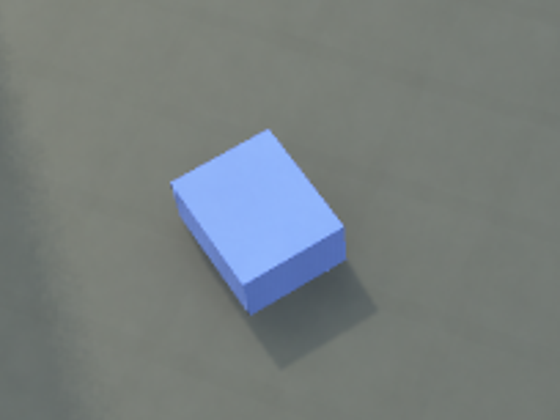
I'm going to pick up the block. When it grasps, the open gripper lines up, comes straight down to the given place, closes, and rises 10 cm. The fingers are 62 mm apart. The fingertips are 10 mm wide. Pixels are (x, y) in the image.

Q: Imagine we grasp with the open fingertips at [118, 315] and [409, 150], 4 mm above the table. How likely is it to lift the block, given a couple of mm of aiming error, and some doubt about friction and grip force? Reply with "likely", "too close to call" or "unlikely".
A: likely
